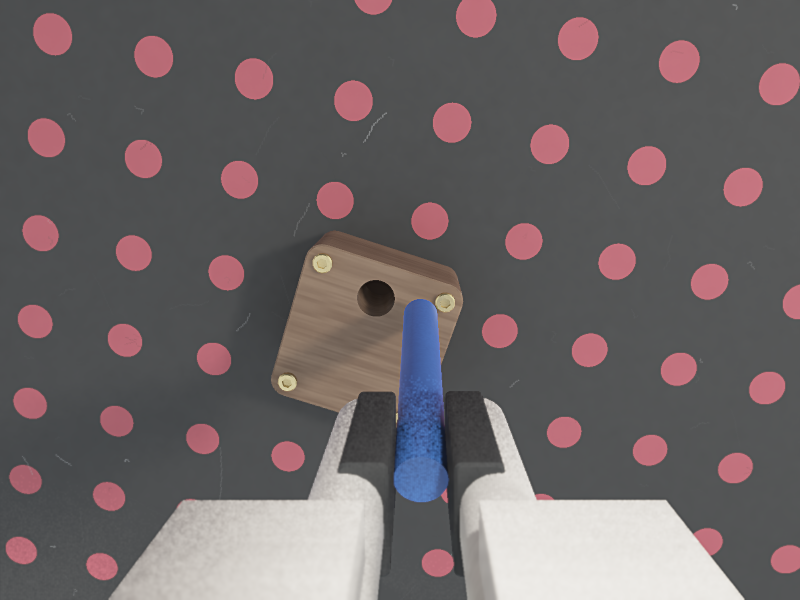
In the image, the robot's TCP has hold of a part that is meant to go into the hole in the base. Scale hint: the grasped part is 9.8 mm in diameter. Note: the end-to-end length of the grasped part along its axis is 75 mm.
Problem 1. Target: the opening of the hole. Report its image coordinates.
(375, 298)
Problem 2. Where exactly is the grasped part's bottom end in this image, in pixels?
(420, 314)
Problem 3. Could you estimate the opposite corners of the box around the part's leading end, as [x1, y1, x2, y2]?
[403, 299, 437, 329]
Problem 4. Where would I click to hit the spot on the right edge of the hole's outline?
(394, 300)
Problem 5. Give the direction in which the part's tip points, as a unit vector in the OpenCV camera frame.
[0.03, -0.37, 0.93]
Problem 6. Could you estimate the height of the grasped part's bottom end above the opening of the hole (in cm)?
0.89
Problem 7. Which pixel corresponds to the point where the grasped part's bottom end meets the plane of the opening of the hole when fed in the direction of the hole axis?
(420, 306)
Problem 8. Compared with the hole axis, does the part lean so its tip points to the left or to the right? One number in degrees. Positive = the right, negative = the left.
-0.8
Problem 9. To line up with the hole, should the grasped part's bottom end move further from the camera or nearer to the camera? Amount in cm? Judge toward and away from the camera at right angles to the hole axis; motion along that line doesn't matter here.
0.08 cm nearer
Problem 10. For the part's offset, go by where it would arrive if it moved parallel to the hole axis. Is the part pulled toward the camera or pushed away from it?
pushed
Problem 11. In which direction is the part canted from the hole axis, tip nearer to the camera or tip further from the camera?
Nearer
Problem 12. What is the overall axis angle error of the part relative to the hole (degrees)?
6.8
